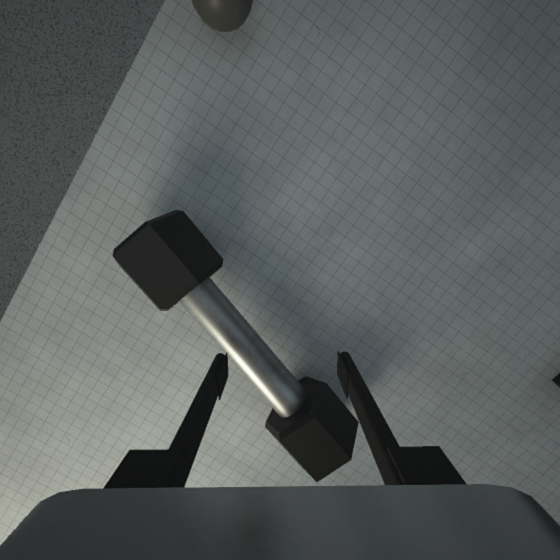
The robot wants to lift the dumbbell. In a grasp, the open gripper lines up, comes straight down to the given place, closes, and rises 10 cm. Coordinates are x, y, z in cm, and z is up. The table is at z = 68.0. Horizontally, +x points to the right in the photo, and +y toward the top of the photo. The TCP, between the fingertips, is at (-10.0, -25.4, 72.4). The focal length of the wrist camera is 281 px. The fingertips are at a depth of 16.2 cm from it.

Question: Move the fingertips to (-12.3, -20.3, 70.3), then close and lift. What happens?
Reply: A finger hits the dumbbell on the way in.
